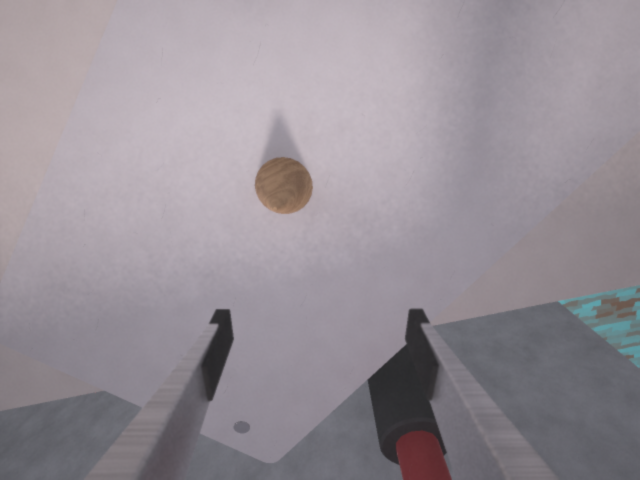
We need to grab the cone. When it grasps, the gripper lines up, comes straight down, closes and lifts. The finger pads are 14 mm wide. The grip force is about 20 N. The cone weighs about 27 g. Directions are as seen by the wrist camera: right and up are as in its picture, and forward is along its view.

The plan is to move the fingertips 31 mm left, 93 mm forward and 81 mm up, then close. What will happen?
A finger catches its edge, and pushes it aside.

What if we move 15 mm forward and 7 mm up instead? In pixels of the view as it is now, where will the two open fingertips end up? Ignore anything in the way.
(241, 302) and (397, 302)

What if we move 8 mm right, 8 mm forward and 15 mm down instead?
(253, 352) and (418, 352)
